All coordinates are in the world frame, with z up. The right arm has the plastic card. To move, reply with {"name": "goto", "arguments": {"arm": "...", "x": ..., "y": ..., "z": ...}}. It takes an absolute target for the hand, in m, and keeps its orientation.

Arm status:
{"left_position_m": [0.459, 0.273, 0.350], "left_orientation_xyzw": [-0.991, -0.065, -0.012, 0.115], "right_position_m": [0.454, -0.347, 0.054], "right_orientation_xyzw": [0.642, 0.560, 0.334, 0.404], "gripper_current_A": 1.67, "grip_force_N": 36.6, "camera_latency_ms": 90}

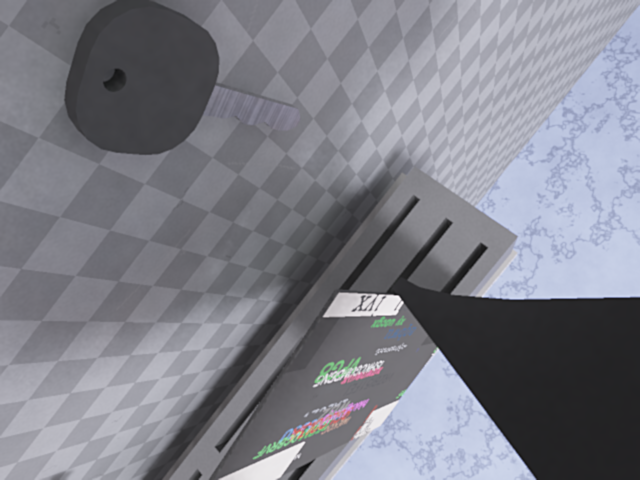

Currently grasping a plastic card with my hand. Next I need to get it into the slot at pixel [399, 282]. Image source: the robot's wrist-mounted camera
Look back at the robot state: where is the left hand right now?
[0.459, 0.273, 0.350]
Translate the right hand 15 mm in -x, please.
{"name": "goto", "arguments": {"arm": "right", "x": 0.439, "y": -0.347, "z": 0.054}}
